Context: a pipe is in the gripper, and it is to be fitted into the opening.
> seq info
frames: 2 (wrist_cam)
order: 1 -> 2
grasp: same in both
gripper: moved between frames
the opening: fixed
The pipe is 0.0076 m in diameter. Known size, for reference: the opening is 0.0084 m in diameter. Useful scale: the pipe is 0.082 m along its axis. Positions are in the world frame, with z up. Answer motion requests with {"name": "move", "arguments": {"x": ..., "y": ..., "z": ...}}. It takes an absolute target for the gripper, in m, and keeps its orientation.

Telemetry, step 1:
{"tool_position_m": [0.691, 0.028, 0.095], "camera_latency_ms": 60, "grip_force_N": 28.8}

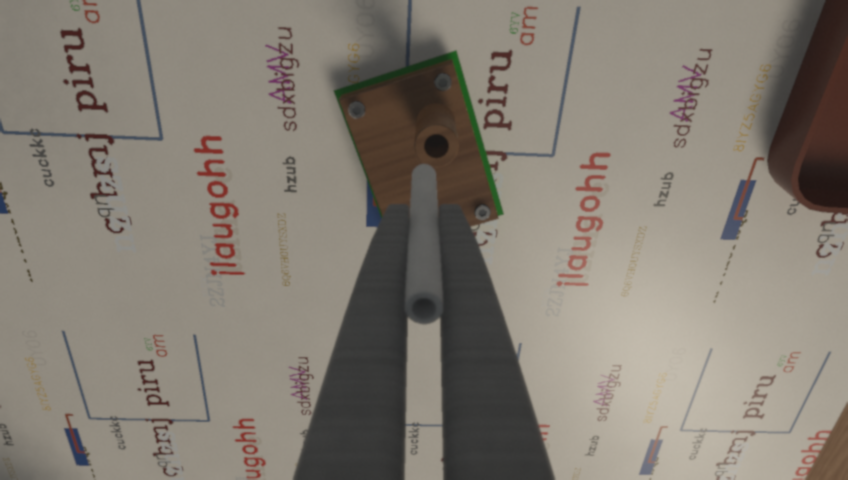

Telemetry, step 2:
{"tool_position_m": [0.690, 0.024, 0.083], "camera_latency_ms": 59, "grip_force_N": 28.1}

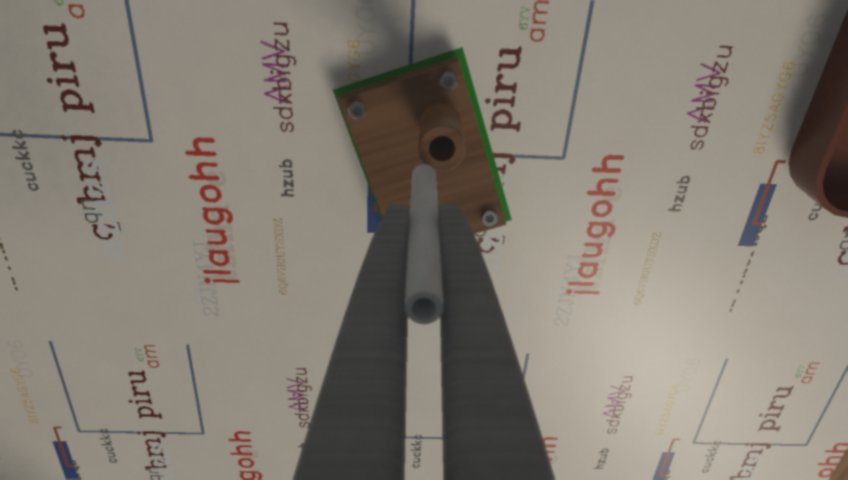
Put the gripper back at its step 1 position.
{"name": "move", "arguments": {"x": 0.691, "y": 0.028, "z": 0.095}}
